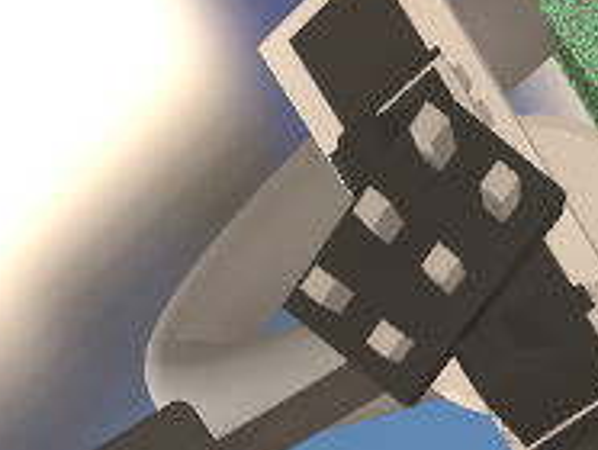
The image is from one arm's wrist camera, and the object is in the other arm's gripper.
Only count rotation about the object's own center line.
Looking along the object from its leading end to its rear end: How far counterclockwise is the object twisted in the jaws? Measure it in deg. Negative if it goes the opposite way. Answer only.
17

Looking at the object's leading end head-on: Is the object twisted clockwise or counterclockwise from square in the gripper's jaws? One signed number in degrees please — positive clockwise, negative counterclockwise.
-17

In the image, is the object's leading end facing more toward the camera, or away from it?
Toward
